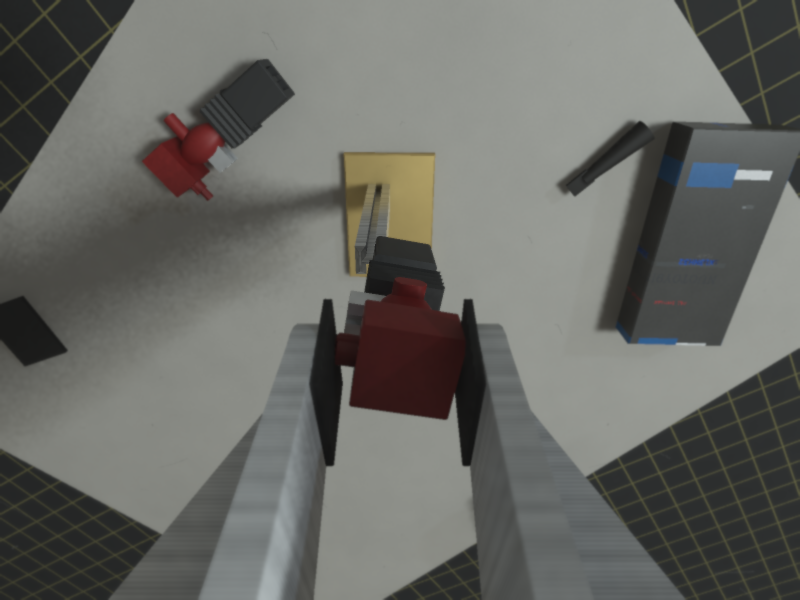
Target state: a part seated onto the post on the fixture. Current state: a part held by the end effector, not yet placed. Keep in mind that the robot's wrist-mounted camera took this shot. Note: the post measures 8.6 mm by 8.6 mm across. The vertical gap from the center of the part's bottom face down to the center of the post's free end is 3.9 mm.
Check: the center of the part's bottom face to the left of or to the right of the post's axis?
Right
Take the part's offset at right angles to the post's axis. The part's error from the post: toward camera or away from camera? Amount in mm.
Toward camera, 1 mm.
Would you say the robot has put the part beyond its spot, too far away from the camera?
No
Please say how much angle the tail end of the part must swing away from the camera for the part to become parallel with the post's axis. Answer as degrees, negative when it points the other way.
6
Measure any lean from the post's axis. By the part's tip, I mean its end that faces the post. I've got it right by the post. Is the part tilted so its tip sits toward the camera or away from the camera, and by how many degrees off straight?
Tip away from the camera, 6°
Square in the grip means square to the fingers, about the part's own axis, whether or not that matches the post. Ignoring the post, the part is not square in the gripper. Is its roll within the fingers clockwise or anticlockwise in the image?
Clockwise
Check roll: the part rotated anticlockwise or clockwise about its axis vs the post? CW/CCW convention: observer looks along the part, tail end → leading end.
Clockwise
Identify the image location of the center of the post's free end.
(370, 261)
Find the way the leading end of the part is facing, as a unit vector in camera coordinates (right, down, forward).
[-0.02, -0.37, 0.93]
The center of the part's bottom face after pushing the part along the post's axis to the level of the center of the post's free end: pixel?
(399, 260)
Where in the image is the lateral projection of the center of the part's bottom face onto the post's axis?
(369, 267)
